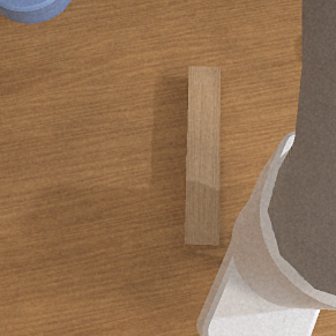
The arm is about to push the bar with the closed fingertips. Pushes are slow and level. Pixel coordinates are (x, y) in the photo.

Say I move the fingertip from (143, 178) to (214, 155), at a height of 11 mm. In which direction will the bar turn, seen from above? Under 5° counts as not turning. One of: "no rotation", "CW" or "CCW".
CCW
